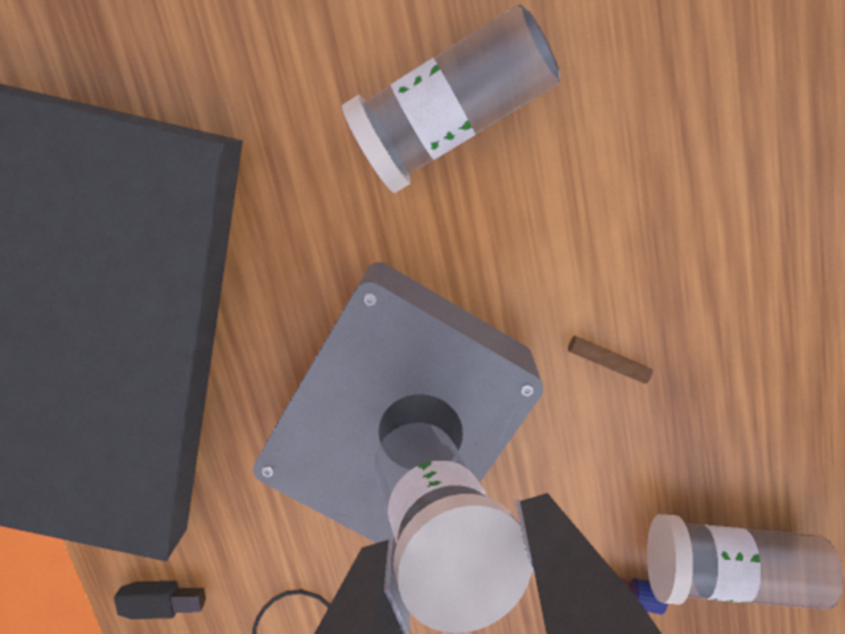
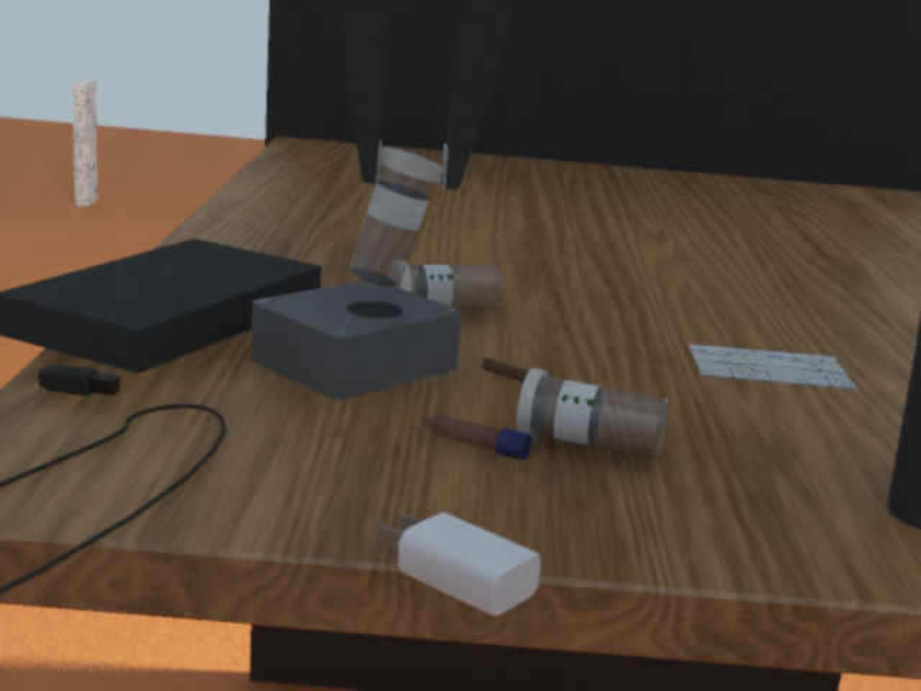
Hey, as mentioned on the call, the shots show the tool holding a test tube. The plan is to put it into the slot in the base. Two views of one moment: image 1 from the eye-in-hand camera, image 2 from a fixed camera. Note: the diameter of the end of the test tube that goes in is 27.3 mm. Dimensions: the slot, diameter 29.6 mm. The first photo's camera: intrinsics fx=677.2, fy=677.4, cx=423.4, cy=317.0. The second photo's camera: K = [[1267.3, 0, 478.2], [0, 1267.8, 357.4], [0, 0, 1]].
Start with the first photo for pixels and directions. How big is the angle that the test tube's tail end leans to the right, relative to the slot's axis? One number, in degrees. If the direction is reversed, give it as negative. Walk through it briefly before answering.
Tip at [415, 461]
50 mm back along its center line: [452, 540]
If it were straight, that would be at [405, 558]
The difference has a component of 44.9 px to the right
At about 3.94 px/mm, that's 44.9 / 3.94 = 11.4 mm
Its tail end leans asin(11.4 / 50) = 13° that way, so its tip points to the left
Answer: +13

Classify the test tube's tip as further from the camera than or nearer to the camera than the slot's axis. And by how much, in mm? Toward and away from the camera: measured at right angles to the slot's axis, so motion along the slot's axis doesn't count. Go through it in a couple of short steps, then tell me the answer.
The first photo: tip at [415, 461], slot at [420, 433]
The second photo: tip at [373, 277], slot at [374, 309]
Let g be the gap along the axis, d the offset away from the first photo's camera, and s the offset to the right in the first photo
s ≈ -1.0 mm
In the first photo it looks 9.2 mm out along the axis: 0.45 g + 0.89 d = 9.2
In the second photo it looks 16.4 mm out along the axis: 0.96 g - 0.27 d - 0.11 s = 16.4
Solving: g = 17.4 mm, d = 1.5 mm
Answer: Further, 1.5 mm

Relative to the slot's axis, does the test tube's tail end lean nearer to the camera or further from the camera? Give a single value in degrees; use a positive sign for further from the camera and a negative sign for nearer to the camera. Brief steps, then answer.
Tip at [415, 461]
50 mm back along its center line: [452, 540]
If it were straight, that would be at [405, 558]
The difference has a component of 18.4 px nearer to the camera
At about 3.38 px/mm, that's 18.4 / 3.38 = 5.4 mm
Its tail end leans asin(5.4 / 50) = 6° that way, so its tip points further from the camera
Answer: -6

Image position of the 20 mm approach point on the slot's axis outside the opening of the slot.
[418, 461]

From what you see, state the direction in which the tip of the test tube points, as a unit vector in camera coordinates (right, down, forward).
[-0.20, -0.20, 0.96]

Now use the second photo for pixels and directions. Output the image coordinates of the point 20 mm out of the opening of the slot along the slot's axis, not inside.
[377, 272]

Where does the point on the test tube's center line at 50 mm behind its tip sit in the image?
[404, 184]

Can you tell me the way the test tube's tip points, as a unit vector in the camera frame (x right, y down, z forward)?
[-0.33, 0.90, 0.27]

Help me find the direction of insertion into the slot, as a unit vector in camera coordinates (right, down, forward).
[-0.08, 0.94, 0.32]

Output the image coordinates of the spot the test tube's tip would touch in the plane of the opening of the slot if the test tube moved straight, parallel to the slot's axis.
[372, 309]

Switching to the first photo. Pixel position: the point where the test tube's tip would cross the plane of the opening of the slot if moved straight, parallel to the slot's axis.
[417, 437]

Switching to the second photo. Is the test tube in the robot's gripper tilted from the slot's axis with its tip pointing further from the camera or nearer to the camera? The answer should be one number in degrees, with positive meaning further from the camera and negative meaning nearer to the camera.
-1
